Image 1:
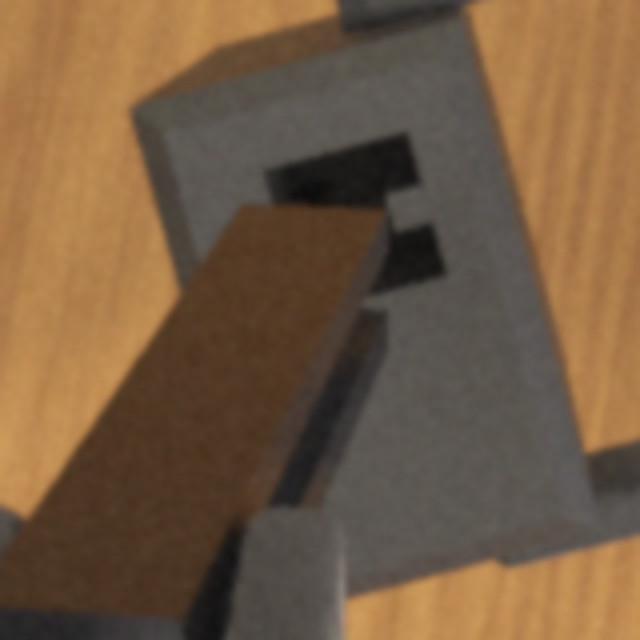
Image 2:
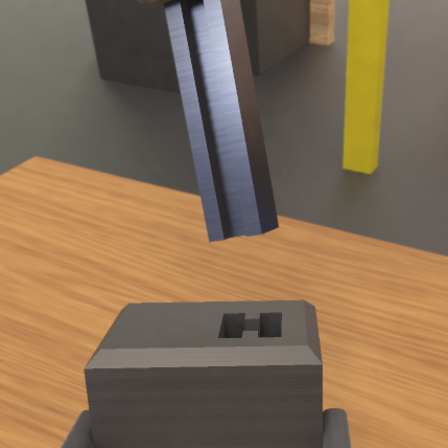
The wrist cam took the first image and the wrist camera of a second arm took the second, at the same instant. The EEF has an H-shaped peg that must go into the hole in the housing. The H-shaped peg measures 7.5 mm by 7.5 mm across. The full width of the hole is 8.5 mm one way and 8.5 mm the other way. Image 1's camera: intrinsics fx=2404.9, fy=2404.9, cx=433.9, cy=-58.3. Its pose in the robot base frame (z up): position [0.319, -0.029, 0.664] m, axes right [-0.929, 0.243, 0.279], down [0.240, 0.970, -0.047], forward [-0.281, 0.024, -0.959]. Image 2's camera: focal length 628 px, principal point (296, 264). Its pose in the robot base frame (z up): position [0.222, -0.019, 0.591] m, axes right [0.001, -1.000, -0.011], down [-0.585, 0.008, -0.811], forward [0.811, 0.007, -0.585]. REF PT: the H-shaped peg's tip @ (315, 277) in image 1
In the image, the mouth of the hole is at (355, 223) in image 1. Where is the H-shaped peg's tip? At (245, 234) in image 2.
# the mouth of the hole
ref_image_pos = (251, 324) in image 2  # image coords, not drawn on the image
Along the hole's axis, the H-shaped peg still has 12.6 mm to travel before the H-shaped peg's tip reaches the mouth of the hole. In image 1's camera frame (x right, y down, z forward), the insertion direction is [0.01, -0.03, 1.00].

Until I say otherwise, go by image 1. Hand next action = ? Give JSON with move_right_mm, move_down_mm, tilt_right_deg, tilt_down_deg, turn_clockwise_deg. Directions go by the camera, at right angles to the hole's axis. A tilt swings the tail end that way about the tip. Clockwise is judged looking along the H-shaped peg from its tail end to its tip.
{"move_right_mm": 1.5, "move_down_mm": -0.9, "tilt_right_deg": 8, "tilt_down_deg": -11, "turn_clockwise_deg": -16}
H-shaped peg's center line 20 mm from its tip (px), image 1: (224, 444)
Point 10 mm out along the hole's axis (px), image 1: (346, 250)
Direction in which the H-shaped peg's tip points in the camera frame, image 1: [0.15, -0.22, 0.96]
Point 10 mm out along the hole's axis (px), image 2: (248, 256)
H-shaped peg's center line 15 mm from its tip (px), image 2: (225, 123)
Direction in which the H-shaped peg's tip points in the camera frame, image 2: [0.17, 0.98, 0.13]
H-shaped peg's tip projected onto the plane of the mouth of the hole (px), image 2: (248, 320)
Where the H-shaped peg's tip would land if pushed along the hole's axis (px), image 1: (328, 239)
